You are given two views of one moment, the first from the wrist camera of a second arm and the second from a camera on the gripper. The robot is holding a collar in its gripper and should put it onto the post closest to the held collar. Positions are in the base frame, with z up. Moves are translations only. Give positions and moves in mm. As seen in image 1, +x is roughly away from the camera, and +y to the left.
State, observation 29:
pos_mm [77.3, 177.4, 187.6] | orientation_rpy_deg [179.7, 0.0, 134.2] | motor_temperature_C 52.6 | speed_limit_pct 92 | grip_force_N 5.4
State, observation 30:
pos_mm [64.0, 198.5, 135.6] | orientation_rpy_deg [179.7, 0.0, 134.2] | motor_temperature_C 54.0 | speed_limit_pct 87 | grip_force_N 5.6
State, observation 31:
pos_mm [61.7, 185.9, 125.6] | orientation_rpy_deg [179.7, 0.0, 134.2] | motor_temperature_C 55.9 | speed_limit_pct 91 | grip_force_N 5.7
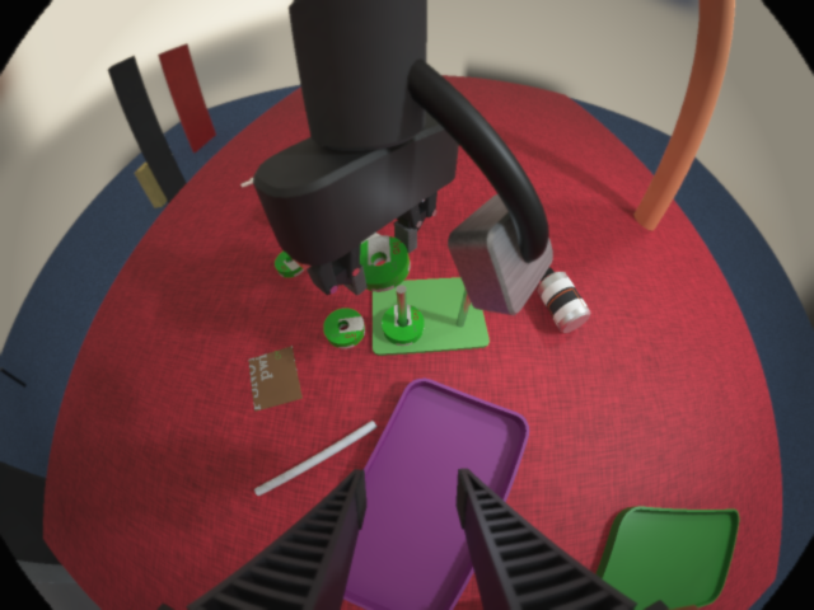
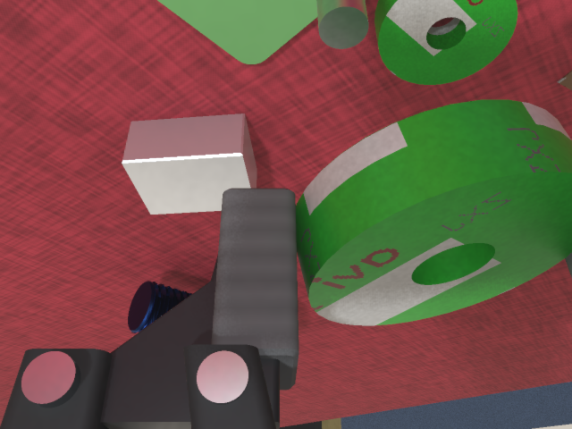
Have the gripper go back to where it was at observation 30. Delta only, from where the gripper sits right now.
[2.3, 12.6, 10.0]
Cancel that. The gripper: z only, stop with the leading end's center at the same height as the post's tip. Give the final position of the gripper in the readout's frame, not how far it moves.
[61.7, 185.9, 99.1]
